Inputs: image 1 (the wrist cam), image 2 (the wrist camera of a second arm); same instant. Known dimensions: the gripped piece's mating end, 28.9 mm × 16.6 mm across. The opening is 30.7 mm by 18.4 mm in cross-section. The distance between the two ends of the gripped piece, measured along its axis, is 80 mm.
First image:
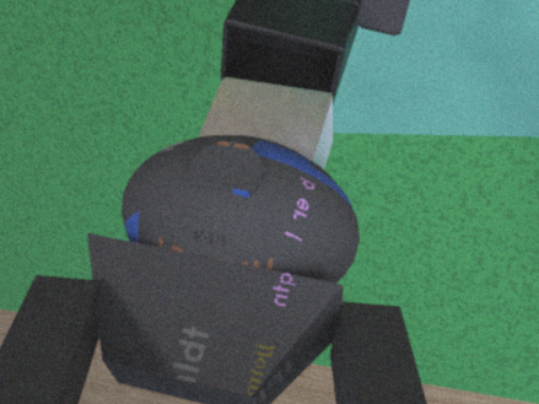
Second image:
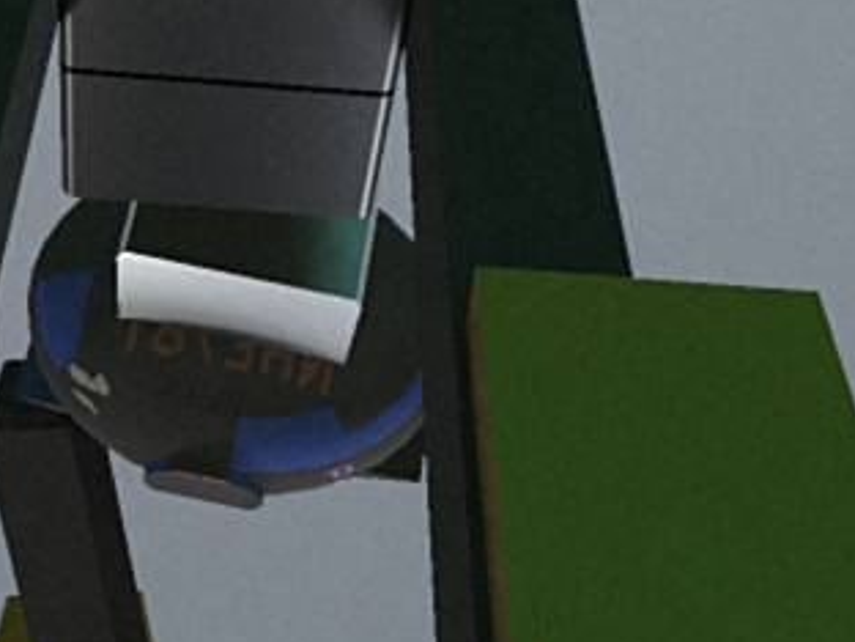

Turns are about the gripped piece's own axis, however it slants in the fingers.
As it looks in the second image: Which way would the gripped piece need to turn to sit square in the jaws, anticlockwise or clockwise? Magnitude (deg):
10° anticlockwise
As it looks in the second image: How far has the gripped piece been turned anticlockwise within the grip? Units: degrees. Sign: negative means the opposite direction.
-10
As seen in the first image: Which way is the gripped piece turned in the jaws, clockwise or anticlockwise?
Anticlockwise
